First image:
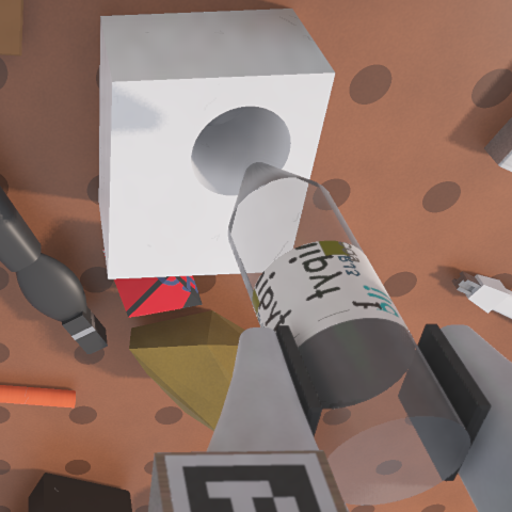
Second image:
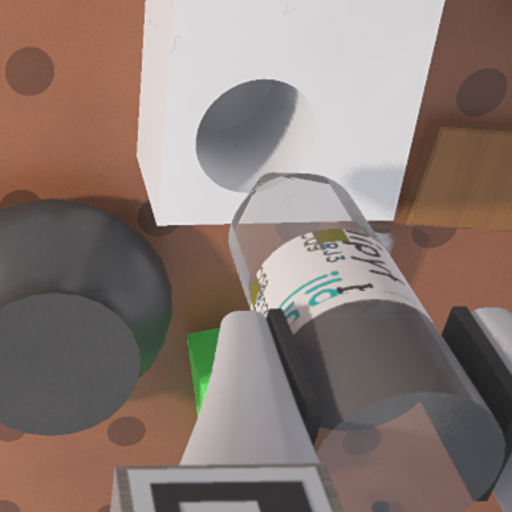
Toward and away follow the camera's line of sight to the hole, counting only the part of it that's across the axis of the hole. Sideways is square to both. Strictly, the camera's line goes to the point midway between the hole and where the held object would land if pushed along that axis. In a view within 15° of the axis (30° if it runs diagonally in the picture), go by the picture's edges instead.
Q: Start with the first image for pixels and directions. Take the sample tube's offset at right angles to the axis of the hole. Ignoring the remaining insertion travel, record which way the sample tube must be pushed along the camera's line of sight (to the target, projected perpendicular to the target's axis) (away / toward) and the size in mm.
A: Away, 3.1 mm
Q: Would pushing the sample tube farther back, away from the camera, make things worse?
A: No
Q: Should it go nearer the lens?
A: No
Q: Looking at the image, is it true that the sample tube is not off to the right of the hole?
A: No
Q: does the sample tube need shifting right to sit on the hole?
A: no
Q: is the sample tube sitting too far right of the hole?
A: yes
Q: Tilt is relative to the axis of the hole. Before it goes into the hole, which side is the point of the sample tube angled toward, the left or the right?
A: It's angled toward the left.
